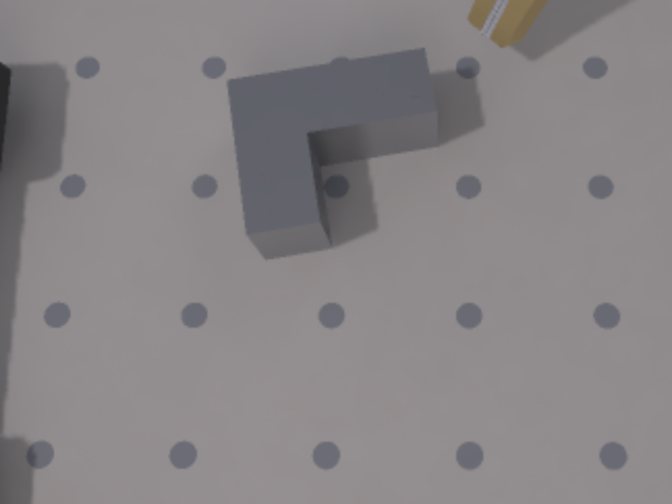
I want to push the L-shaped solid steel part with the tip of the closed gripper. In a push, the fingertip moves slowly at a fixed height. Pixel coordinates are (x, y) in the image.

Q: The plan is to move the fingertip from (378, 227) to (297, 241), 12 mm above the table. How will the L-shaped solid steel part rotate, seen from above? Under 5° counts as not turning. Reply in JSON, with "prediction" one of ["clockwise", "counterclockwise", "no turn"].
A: {"prediction": "clockwise"}
